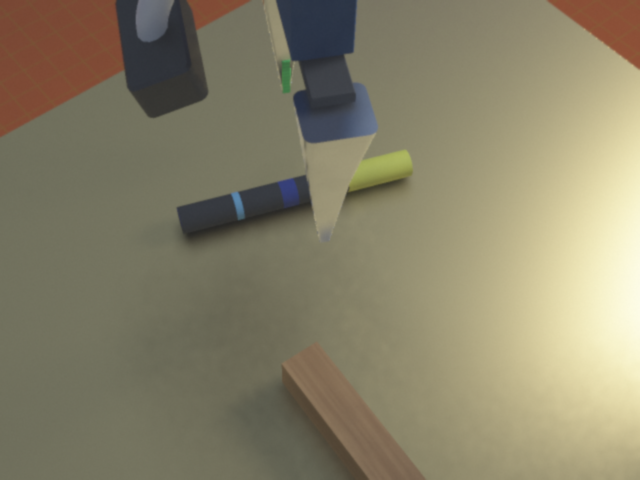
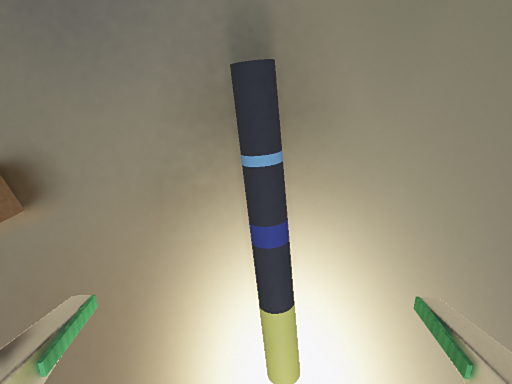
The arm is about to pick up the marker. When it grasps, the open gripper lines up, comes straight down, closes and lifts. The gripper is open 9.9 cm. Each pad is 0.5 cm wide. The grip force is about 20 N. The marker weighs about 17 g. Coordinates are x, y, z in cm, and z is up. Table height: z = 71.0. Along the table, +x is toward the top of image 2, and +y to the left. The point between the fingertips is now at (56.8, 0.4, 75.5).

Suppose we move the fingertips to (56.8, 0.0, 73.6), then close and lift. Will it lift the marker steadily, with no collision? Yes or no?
No

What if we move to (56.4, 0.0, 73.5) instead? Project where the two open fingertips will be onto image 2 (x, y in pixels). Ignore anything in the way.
(133, 277) and (398, 278)

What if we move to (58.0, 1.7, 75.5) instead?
(48, 265) and (376, 267)

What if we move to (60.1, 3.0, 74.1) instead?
(21, 186) and (326, 188)
